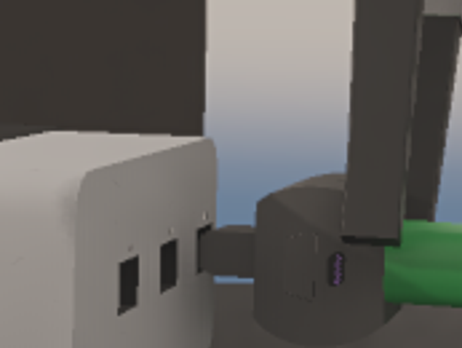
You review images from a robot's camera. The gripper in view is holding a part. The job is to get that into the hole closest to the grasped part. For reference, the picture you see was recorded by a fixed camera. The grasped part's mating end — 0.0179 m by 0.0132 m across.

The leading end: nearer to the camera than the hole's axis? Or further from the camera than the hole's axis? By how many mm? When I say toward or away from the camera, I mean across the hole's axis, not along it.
Can't tell exactly from this view: somewhere between 5.0 mm nearer and 9.0 mm further. I'd look again from closer, or from another side.
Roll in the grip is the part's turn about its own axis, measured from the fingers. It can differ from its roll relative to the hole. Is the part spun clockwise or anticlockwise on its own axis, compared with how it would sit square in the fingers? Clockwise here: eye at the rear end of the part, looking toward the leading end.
anticlockwise
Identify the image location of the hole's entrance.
[204, 248]
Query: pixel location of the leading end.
[204, 248]
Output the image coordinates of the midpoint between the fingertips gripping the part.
[384, 271]
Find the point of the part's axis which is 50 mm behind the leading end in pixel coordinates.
[373, 259]
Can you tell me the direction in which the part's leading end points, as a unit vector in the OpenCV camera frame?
[-0.96, -0.03, 0.28]
